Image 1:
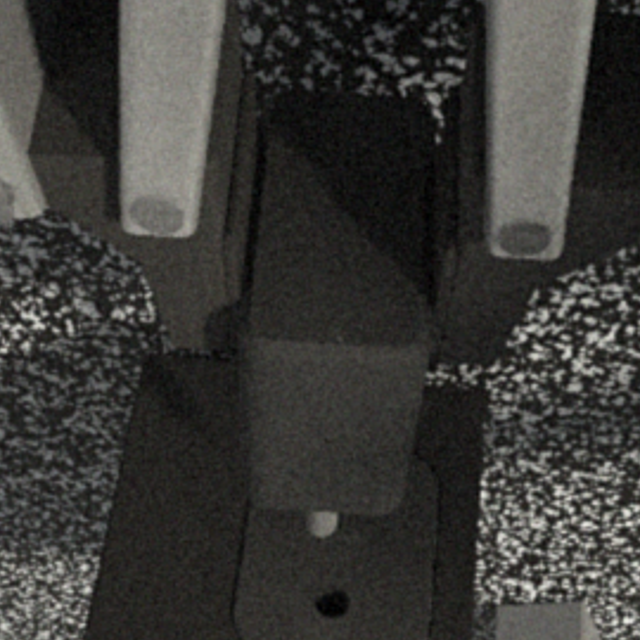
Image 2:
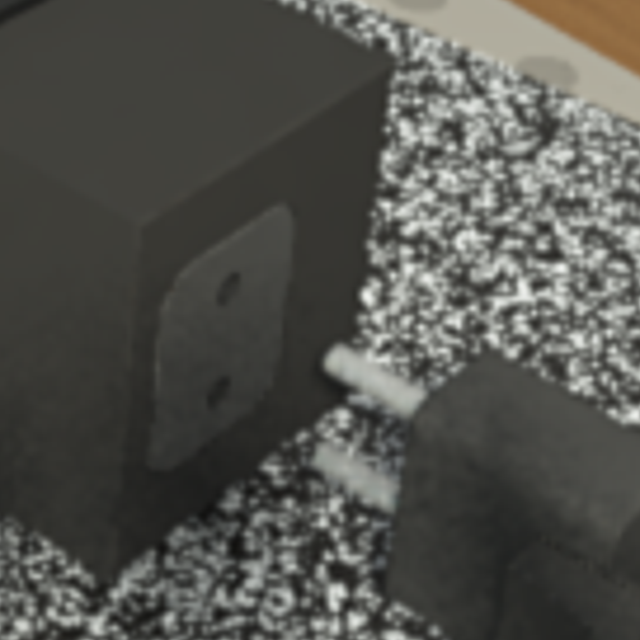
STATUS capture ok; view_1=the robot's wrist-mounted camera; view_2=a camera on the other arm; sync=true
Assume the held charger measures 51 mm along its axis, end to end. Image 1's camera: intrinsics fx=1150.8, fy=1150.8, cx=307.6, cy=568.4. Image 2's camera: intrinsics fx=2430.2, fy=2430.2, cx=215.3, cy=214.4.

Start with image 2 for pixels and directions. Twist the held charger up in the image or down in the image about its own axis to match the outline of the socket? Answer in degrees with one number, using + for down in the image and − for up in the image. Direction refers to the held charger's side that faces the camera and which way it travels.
-3
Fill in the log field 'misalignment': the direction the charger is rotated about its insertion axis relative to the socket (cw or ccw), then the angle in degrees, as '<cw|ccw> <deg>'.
ccw 3
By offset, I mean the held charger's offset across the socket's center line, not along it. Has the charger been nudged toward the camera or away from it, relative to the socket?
Away from it
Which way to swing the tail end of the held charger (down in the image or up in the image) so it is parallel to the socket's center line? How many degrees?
1° up
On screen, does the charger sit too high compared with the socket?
No
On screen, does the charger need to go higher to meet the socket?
Yes
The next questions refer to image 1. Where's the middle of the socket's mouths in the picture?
(339, 547)
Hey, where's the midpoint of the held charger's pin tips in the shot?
(324, 467)
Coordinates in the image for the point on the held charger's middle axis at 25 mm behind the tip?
(332, 360)
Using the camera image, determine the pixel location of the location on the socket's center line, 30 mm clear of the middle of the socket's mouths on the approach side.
(349, 445)
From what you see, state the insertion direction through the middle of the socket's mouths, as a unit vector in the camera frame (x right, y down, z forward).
[-0.02, 0.43, 0.90]
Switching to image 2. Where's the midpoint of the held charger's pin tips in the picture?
(325, 405)
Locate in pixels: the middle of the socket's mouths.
(223, 341)
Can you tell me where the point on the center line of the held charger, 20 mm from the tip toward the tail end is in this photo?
(440, 475)
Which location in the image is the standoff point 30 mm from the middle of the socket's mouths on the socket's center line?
(393, 438)
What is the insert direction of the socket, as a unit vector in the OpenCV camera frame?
[-0.77, -0.42, 0.48]
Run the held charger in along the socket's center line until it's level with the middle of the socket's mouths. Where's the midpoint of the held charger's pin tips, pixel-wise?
(235, 353)
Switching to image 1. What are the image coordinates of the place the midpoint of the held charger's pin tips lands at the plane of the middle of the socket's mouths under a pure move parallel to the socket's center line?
(321, 521)
